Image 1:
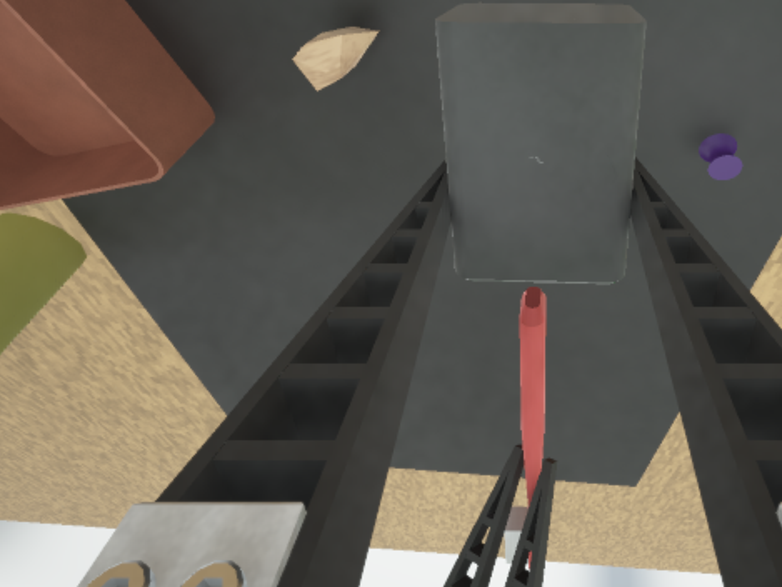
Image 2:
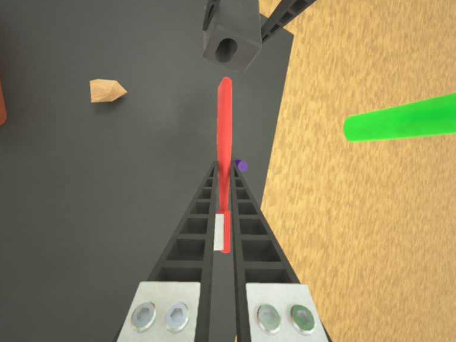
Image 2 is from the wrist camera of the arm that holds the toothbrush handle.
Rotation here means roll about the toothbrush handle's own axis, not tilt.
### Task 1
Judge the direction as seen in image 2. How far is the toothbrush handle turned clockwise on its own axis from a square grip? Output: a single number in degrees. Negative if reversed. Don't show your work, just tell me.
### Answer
24.6
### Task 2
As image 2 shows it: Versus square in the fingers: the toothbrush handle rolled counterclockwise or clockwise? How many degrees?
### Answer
24.6° clockwise
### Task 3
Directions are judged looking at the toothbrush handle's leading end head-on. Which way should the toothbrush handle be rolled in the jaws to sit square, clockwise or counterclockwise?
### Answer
Clockwise
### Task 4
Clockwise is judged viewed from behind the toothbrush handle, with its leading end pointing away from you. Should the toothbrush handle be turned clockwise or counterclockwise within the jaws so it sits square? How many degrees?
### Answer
24.6° counterclockwise
